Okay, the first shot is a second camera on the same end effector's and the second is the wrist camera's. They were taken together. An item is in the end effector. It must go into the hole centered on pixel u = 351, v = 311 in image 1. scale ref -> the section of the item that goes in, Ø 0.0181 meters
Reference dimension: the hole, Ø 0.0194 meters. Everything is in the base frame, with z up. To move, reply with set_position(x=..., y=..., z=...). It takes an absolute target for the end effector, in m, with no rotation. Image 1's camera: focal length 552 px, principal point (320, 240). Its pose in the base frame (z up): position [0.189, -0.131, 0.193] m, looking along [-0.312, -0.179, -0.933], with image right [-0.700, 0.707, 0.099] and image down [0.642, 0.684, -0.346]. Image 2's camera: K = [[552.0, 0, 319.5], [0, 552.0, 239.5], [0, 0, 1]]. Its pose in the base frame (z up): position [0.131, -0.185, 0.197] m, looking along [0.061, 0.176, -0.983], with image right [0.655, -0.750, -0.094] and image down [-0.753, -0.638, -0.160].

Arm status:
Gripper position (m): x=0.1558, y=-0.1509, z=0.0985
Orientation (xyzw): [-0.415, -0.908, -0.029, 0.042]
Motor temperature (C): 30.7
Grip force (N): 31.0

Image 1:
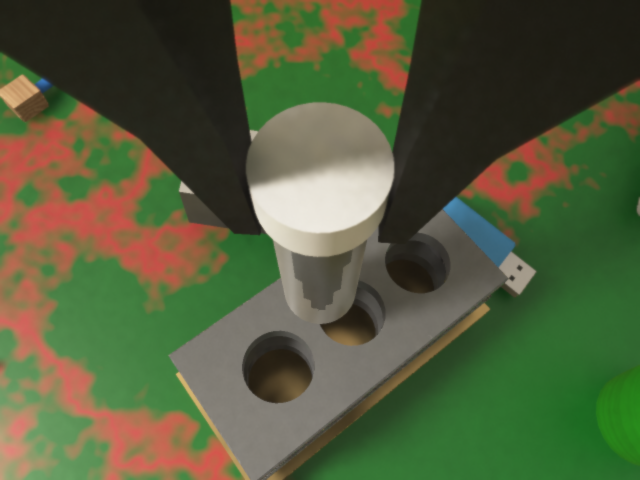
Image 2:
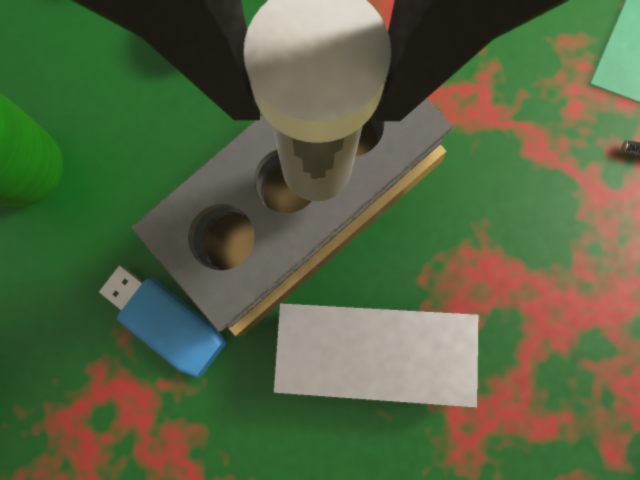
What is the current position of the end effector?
x=0.1558, y=-0.1509, z=0.0985
